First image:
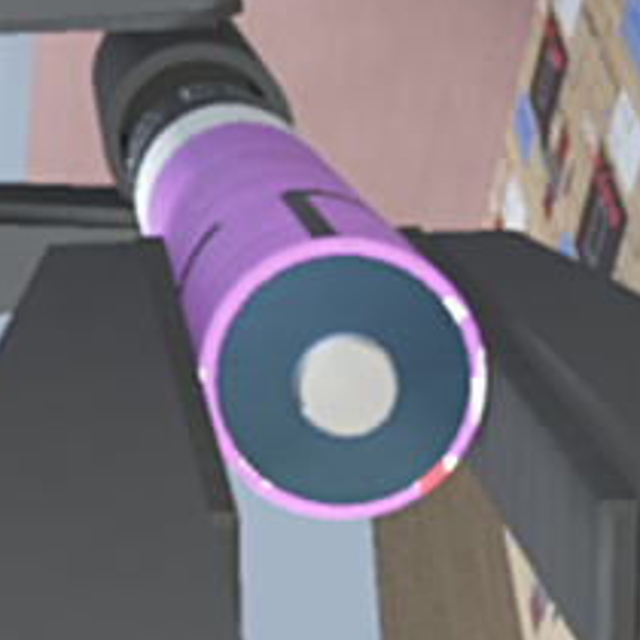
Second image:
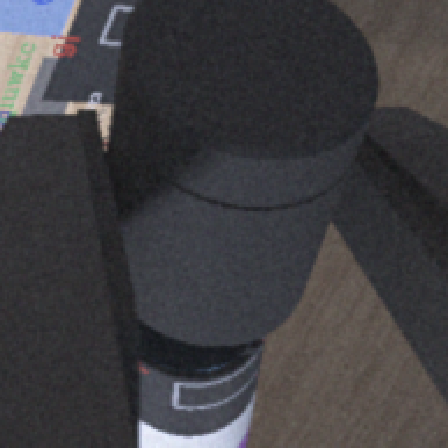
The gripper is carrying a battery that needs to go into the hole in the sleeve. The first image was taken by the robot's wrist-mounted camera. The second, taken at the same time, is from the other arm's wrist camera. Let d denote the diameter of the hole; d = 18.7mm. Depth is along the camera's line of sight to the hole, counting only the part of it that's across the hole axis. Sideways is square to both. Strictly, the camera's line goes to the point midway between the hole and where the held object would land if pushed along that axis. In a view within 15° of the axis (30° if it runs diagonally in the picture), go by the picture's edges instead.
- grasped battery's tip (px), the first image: [210, 165]
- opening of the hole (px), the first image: [198, 137]
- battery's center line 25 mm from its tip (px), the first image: [246, 223]
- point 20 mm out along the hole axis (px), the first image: [221, 192]
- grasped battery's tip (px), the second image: [186, 298]
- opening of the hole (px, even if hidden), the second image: [200, 244]
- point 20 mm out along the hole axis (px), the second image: [176, 339]
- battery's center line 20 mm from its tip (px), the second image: [179, 381]
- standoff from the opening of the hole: 11.0 mm
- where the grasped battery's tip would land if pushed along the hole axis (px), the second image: [200, 243]
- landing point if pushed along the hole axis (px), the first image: [198, 137]
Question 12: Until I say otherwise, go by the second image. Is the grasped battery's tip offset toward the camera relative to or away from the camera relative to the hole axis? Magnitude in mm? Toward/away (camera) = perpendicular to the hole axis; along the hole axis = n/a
0.0 mm
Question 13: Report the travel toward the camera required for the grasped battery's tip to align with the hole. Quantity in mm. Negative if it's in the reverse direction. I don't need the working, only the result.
0.0
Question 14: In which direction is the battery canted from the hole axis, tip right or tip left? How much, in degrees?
5° left
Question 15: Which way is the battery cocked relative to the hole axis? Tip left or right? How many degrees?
5° left
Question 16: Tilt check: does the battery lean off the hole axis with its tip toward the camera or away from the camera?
toward
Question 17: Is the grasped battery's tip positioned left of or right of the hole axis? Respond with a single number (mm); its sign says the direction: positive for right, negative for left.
0.0
